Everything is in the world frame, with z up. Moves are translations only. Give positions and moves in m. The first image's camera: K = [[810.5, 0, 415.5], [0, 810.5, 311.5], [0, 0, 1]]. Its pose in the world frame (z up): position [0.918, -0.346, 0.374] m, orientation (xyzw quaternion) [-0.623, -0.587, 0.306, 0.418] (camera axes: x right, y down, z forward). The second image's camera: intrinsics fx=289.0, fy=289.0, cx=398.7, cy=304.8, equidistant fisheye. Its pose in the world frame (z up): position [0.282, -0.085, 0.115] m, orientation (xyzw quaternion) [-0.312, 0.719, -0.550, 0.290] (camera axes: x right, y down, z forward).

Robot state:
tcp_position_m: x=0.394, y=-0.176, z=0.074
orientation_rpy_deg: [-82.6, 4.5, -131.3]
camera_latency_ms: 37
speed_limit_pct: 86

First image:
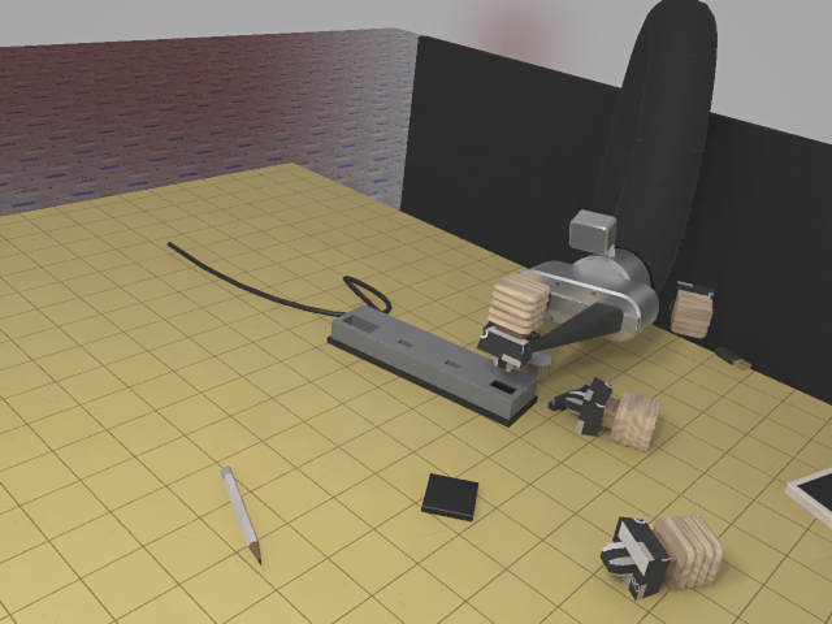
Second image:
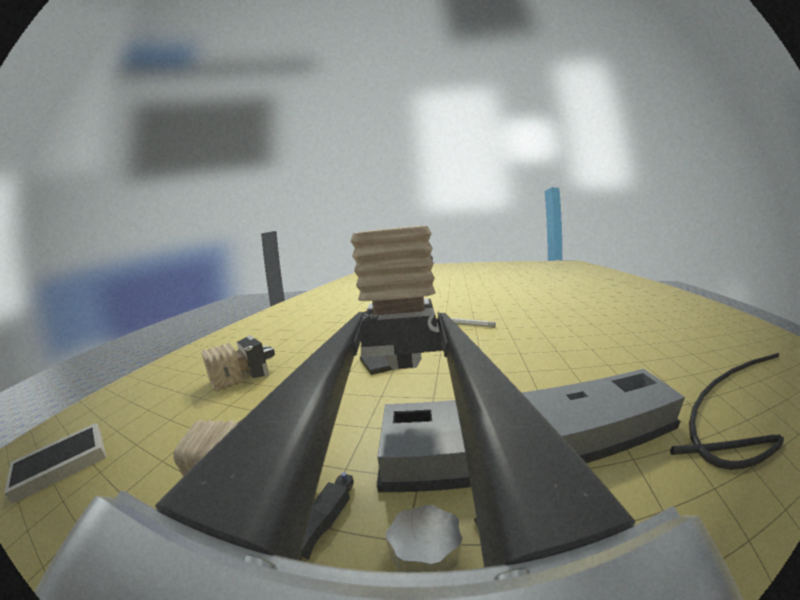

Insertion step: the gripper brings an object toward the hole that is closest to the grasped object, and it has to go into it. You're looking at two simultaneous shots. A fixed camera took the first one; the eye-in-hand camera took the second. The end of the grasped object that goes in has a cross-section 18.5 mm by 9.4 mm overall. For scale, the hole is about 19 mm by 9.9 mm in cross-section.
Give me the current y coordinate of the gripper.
-0.176 m
